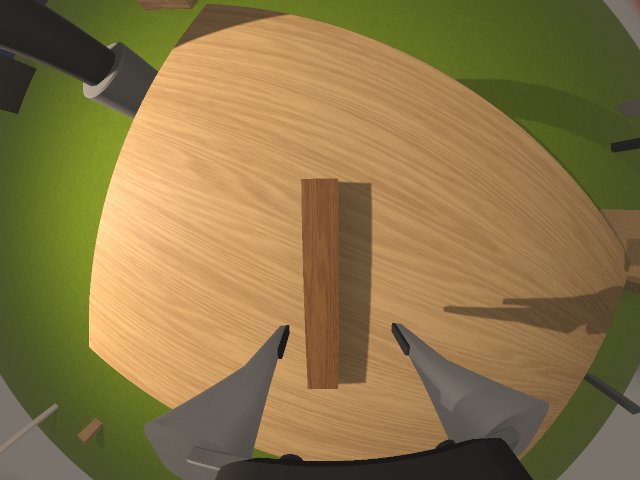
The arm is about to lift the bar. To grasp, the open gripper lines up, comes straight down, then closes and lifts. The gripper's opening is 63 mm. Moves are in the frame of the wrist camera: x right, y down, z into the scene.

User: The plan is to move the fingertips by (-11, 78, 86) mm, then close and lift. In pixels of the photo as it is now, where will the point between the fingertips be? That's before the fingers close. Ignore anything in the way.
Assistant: (321, 370)

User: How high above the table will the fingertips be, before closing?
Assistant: 9 mm

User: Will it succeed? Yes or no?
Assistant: Yes
